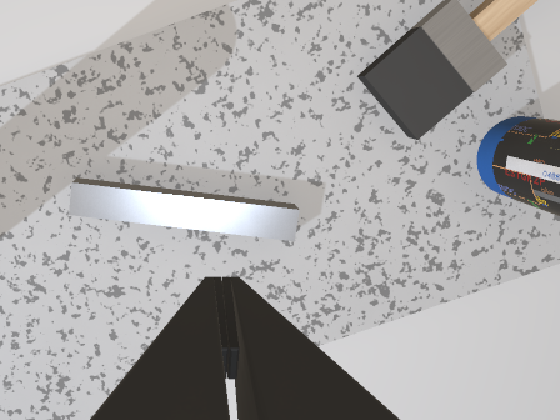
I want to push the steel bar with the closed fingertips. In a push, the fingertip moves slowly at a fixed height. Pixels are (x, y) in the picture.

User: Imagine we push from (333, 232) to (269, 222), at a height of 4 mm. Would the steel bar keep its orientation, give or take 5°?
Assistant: Yes

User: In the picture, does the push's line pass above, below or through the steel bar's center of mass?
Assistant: Through it

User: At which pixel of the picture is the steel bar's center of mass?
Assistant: (184, 209)

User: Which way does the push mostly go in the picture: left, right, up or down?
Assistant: left
